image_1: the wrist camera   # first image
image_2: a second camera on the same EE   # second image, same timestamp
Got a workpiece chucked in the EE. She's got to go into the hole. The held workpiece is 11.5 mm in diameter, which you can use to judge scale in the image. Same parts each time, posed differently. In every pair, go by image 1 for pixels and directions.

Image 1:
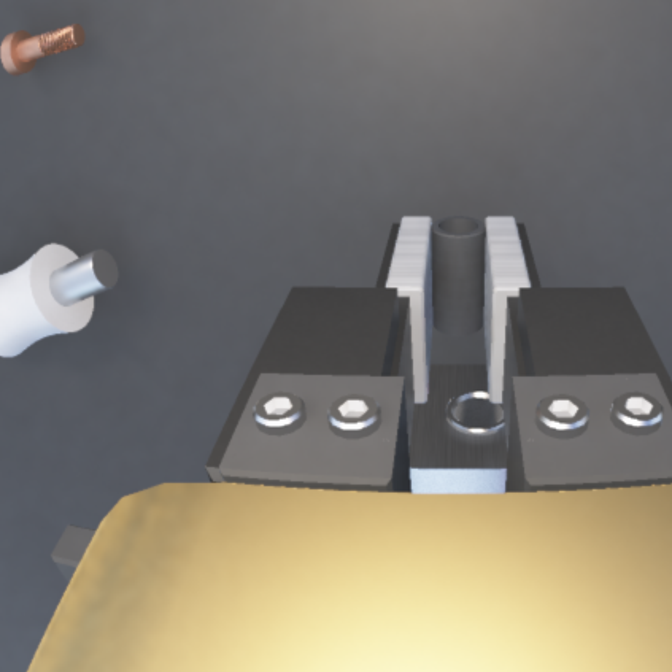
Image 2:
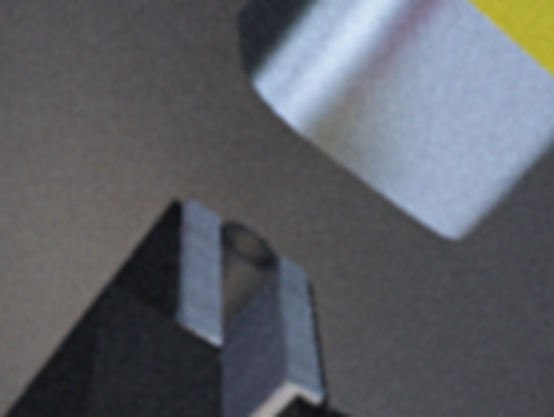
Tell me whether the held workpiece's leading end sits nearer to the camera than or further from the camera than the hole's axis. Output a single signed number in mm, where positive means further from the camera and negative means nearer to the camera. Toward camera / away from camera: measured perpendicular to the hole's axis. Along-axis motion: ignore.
0.1
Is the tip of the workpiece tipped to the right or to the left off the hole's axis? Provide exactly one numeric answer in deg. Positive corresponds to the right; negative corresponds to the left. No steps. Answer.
0
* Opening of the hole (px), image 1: [478, 409]
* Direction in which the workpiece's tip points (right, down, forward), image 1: [-0.01, 0.90, 0.44]

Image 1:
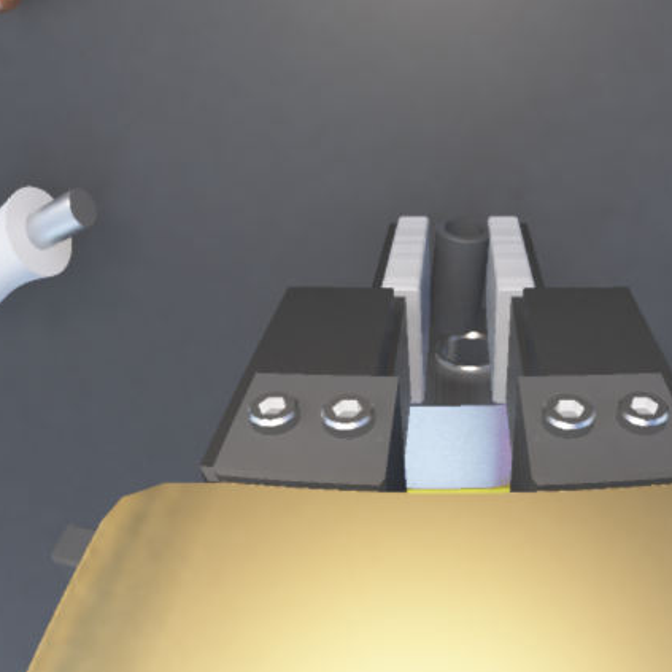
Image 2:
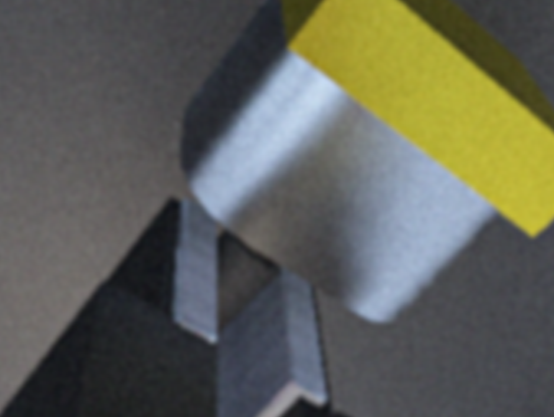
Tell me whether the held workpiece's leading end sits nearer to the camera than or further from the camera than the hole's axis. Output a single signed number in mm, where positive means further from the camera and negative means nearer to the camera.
-0.3
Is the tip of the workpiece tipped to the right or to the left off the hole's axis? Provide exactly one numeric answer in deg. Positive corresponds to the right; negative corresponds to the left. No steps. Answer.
-6
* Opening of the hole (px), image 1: [470, 348]
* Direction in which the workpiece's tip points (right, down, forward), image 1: [-0.11, 0.86, 0.50]

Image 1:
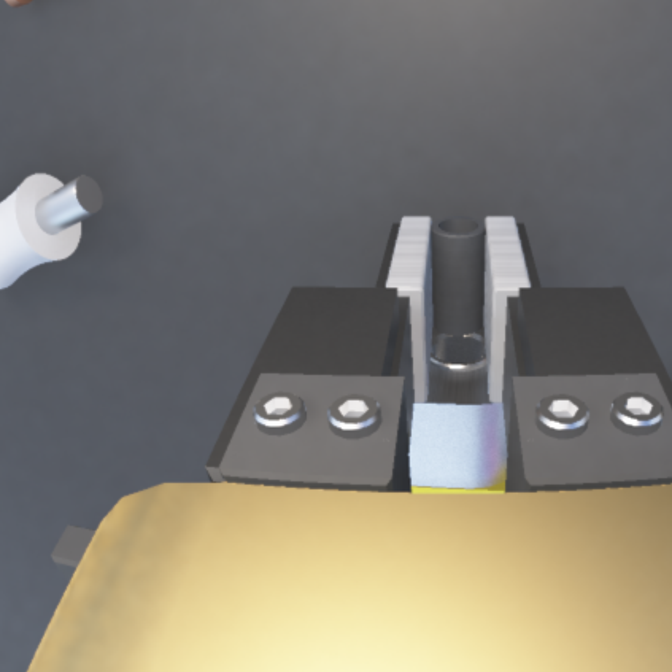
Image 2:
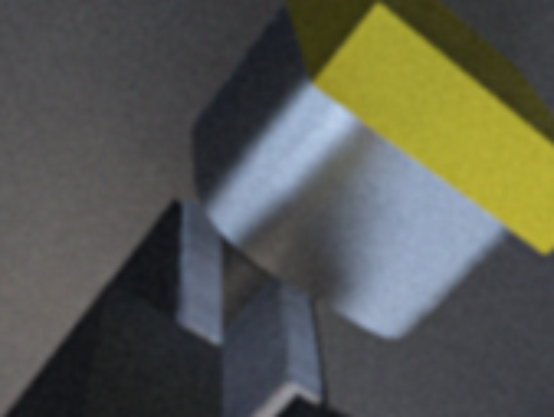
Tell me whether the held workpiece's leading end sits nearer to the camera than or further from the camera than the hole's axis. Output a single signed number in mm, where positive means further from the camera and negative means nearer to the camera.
0.0
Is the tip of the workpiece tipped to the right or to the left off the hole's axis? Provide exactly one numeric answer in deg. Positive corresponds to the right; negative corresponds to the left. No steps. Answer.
0
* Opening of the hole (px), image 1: [458, 346]
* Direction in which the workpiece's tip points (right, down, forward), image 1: [0.00, 0.90, 0.44]

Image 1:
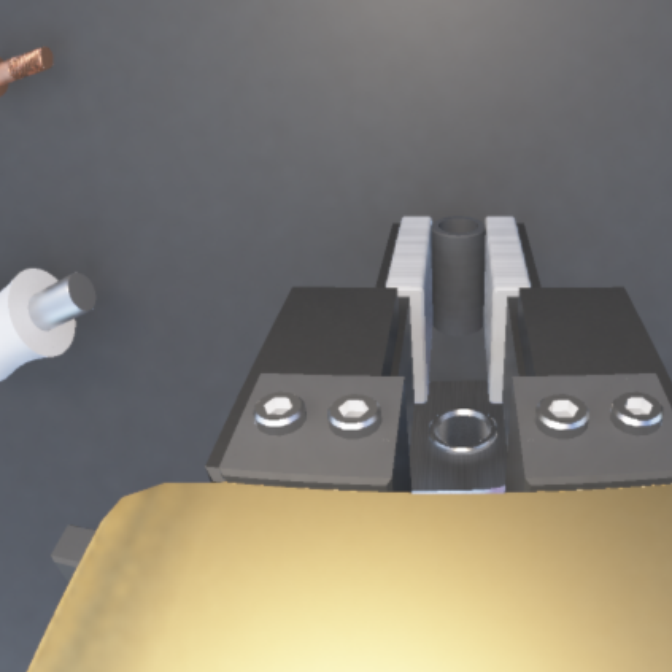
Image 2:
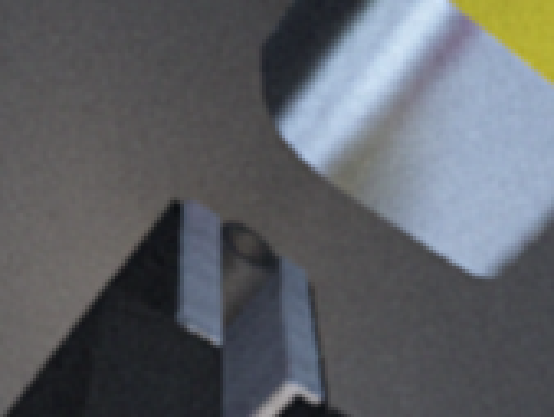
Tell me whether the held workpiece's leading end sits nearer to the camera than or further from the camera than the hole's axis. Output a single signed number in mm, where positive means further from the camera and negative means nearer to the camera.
6.5
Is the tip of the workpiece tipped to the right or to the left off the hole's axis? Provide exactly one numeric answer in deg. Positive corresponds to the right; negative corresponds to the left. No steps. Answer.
-2
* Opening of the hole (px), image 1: [462, 427]
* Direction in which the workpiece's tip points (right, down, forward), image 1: [0.00, 0.90, 0.44]
